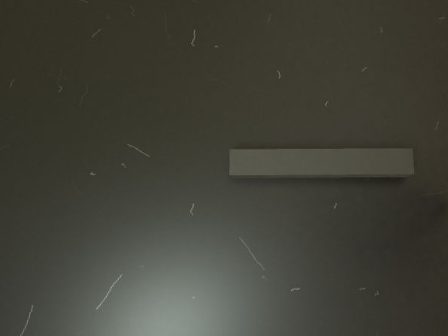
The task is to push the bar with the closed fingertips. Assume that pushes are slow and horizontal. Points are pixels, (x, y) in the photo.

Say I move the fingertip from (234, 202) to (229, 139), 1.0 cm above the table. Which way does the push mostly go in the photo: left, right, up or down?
up

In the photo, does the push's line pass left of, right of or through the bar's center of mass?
Left of it

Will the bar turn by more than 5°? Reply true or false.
true
